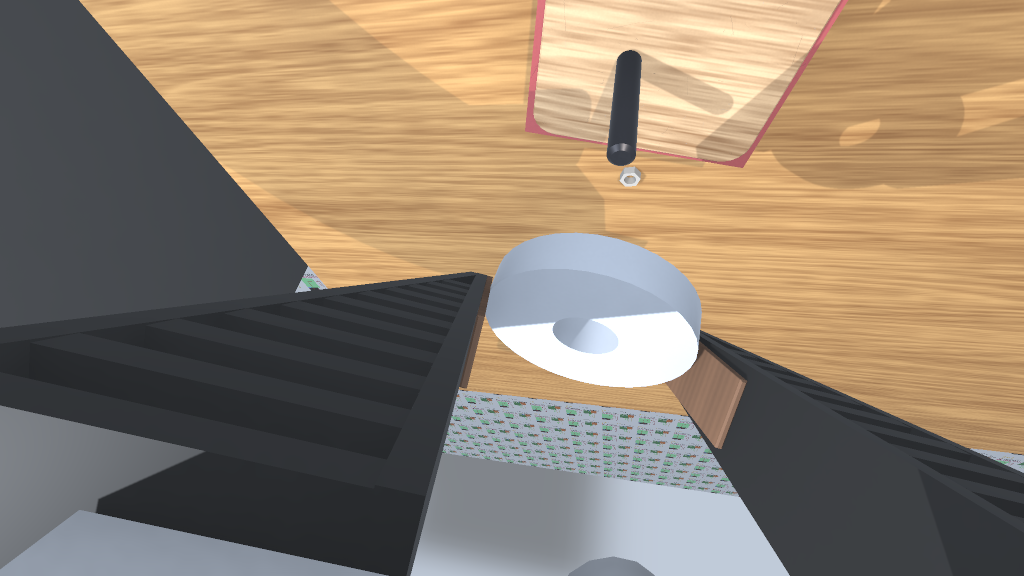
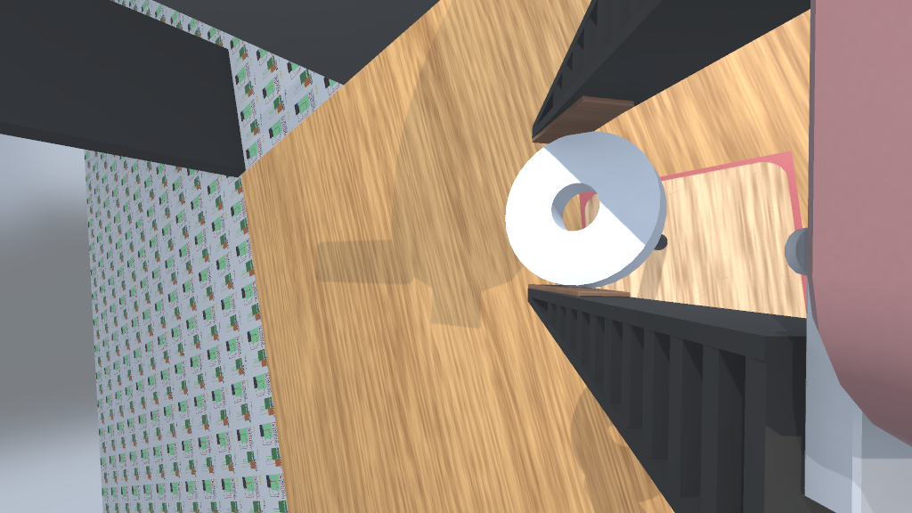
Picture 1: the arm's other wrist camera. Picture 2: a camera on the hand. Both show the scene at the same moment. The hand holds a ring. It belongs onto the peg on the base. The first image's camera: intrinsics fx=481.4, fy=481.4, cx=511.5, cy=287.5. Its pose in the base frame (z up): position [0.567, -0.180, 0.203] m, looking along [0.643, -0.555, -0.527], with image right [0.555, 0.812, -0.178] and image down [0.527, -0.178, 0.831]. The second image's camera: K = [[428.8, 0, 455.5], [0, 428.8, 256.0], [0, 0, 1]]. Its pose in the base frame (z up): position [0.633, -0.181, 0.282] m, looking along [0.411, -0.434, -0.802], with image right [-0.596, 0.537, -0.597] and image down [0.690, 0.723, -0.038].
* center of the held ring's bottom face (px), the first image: (593,302)
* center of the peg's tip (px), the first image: (620,158)
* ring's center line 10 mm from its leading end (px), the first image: (585,335)
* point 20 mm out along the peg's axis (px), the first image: (616,207)
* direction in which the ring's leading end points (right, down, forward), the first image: [0.29, -0.79, 0.54]
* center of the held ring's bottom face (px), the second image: (585,214)
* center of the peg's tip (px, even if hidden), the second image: (633,234)
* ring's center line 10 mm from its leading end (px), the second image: (574,207)
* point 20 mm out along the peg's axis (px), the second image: (619,230)
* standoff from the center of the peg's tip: 50 mm
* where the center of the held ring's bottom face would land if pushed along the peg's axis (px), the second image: (626,227)
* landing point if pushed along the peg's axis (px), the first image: (608,162)

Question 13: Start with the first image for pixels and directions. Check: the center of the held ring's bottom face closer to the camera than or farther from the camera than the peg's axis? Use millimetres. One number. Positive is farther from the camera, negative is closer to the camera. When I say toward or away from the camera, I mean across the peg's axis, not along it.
2

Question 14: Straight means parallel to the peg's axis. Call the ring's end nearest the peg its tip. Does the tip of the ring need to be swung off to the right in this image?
No.

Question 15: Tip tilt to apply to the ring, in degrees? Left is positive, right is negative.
+6°

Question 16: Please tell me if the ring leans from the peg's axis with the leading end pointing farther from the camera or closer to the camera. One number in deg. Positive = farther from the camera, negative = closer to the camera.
3

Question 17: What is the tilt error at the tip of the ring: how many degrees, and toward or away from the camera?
3° away from the camera
